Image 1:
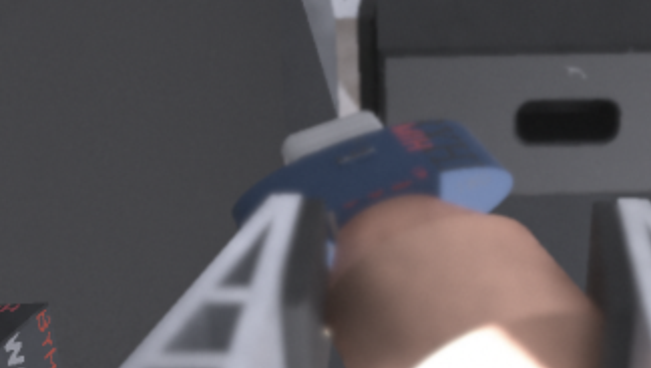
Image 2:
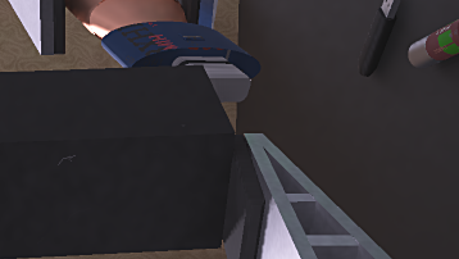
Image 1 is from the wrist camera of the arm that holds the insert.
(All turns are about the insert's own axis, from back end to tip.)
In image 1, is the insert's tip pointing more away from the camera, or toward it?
Away

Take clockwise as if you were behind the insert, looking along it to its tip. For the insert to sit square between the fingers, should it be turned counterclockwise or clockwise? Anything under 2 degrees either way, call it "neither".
Clockwise

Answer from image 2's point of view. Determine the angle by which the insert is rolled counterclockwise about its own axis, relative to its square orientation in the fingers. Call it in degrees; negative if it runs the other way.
-11

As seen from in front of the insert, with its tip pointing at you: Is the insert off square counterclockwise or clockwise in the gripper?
Clockwise

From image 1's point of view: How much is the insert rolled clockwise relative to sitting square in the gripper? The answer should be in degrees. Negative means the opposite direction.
-11
